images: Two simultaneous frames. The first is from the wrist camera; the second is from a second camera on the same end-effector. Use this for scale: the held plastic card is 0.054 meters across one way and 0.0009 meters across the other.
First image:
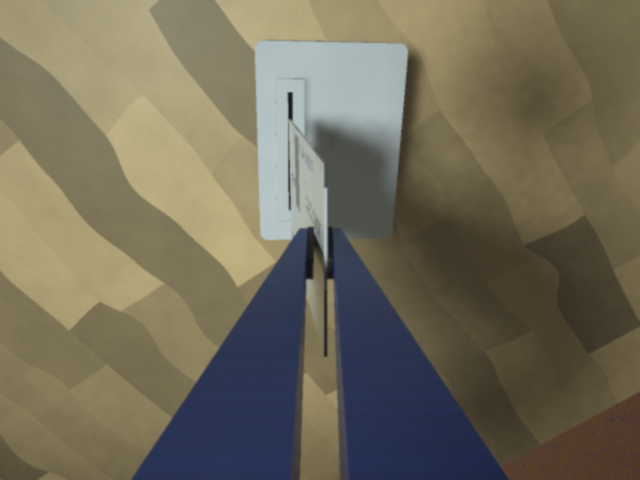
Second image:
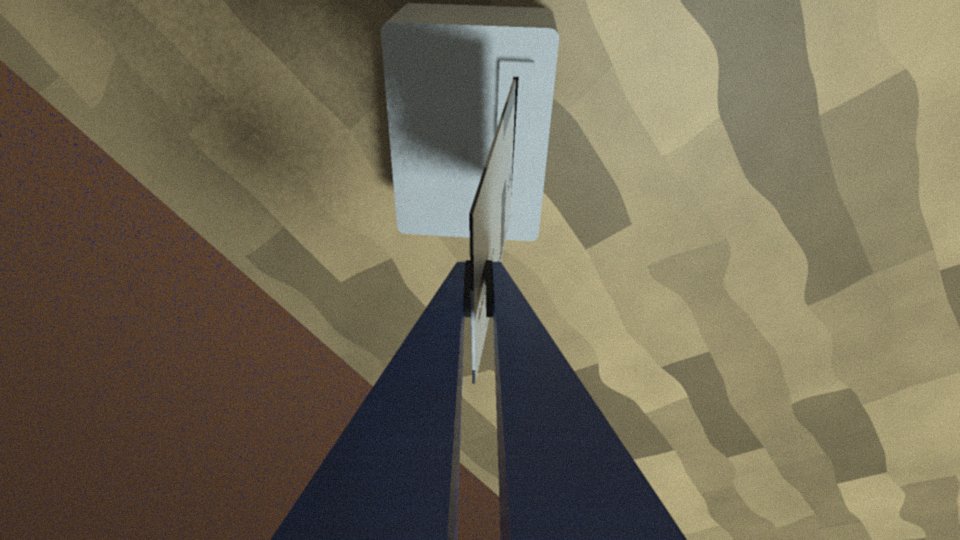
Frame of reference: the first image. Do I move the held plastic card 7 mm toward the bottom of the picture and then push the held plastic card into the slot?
No. That move goes the wrong way. Swing the held plastic card's back end 5° left and 2° toward the bottom of the picture, pivoting on its leading end. Move the held plastic card 7 mm toward the top of the picture. Then push it straight in.

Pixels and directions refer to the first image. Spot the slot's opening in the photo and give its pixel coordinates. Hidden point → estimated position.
(290, 154)

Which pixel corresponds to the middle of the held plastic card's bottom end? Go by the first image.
(291, 185)

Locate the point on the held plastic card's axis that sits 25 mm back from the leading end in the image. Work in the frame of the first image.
(298, 201)

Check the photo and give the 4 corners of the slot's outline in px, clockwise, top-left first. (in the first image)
(287, 92), (293, 92), (293, 210), (288, 210)

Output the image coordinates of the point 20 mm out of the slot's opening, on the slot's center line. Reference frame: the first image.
(291, 164)

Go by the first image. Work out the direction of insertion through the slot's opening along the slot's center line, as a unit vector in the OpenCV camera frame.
[-0.08, -0.39, 0.92]

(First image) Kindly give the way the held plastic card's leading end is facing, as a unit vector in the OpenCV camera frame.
[-0.16, -0.35, 0.92]

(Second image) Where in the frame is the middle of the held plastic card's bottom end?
(511, 154)

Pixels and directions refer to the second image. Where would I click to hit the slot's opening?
(511, 145)

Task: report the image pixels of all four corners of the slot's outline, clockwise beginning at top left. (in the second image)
(512, 76), (518, 76), (510, 204), (505, 204)

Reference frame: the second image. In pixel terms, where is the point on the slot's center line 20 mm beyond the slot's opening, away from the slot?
(510, 165)

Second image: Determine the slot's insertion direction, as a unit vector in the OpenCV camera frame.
[0.08, -0.59, 0.80]

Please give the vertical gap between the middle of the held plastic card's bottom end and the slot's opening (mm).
26 mm

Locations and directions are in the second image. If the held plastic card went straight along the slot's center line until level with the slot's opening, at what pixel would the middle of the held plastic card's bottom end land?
(513, 128)

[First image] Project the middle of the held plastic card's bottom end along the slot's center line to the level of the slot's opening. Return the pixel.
(290, 169)
